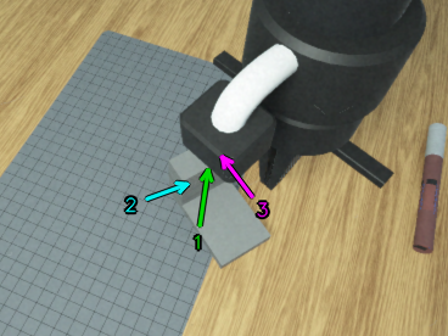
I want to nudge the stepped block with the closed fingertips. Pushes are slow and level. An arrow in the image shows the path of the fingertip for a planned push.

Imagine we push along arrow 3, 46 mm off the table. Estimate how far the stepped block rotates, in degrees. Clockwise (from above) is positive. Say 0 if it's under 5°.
-19
